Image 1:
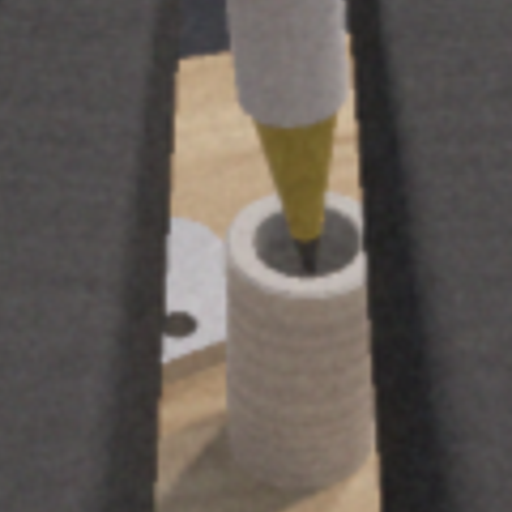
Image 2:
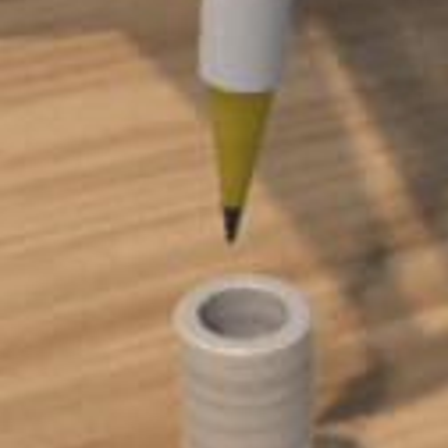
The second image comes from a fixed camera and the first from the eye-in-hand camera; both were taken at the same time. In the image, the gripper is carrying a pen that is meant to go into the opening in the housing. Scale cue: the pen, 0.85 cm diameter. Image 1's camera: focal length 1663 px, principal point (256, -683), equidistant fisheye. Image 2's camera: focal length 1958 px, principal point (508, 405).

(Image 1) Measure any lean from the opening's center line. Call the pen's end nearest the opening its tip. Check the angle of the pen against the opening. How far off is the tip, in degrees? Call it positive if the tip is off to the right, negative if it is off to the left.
+5°
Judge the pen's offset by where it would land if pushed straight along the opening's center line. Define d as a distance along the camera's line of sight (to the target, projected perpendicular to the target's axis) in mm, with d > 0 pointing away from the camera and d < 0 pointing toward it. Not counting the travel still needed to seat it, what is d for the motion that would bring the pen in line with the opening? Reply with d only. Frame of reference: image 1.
7.7
